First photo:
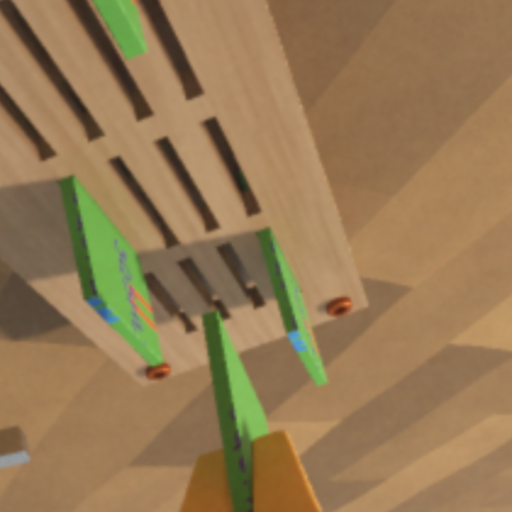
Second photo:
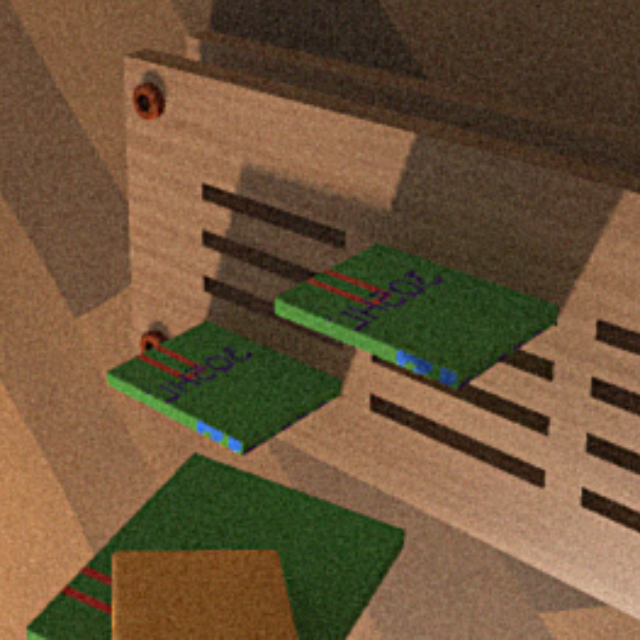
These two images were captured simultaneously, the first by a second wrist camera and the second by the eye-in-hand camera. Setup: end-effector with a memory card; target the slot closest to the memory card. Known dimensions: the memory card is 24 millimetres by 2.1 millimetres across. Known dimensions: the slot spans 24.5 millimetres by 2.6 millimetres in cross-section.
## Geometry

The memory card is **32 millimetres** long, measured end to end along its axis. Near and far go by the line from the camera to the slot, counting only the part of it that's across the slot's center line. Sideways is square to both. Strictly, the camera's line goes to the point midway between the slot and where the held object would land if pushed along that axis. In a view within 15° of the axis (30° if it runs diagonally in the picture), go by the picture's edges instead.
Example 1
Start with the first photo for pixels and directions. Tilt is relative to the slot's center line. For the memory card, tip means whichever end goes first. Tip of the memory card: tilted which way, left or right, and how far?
3° to the right

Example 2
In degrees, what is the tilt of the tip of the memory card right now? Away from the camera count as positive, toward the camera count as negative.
+15°

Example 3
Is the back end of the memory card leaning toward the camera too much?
Yes

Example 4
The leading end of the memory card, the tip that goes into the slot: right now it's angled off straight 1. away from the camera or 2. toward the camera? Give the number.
1

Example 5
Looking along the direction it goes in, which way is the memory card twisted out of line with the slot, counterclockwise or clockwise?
It's twisted 3° clockwise out of line.

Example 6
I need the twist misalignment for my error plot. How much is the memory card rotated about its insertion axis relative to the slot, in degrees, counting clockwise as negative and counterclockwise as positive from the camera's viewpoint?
-3°

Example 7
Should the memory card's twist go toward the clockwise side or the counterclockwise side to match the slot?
counterclockwise
